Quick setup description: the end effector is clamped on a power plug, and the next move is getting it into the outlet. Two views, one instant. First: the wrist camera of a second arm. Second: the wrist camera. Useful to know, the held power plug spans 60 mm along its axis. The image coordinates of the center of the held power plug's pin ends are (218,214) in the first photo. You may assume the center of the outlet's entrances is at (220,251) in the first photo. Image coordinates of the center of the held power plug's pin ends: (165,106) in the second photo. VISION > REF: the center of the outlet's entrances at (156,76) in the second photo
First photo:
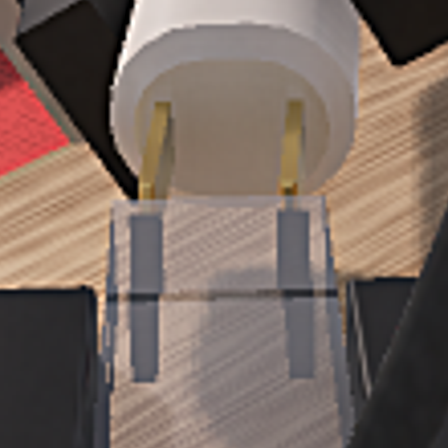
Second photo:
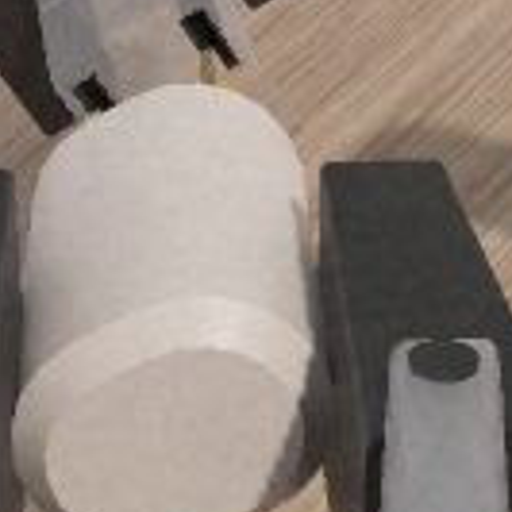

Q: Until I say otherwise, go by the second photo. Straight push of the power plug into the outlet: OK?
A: No. Swing the power plug's rear end 6° right and 3° away from the camera, pivoting on its tip. Then slide it straight in.
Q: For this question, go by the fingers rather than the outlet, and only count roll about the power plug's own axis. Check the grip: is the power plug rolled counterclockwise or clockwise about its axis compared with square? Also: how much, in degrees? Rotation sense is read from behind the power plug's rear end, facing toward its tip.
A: counterclockwise, 29°
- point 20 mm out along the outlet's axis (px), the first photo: (217,162)
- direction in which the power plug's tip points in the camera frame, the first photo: [-0.06, 0.59, -0.81]
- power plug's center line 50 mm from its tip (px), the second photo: (172,378)
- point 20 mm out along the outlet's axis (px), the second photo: (182,166)
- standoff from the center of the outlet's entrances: 0.0076 m
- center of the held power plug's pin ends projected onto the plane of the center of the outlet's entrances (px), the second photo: (156,74)
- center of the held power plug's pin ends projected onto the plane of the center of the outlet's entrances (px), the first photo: (219,250)
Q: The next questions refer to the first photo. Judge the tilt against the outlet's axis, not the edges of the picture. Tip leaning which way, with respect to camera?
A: Away from the camera.
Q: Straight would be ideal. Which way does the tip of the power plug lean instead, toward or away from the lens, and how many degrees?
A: Away from the lens, 4°
